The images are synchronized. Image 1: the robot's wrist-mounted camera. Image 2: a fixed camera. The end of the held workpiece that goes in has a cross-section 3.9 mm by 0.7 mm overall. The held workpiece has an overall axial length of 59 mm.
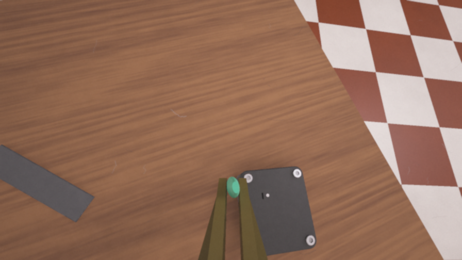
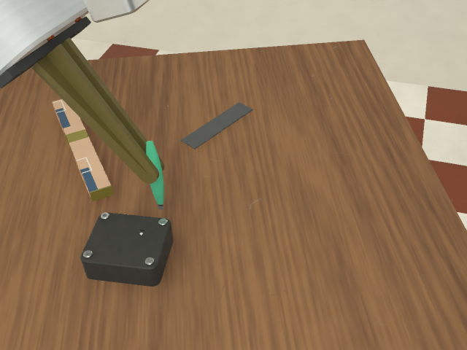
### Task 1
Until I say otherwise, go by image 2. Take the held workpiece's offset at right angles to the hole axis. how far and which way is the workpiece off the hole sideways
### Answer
15.8 mm right

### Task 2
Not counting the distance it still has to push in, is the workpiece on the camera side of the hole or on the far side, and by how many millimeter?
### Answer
On the far side, 17.2 mm.

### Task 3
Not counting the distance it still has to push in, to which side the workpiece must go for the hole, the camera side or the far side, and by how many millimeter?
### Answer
To the camera side, 17.2 mm.

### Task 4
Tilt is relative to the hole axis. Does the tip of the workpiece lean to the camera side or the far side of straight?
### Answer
It leans to the camera side, by 6.4°.

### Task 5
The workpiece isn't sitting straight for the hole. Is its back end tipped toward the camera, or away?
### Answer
Away
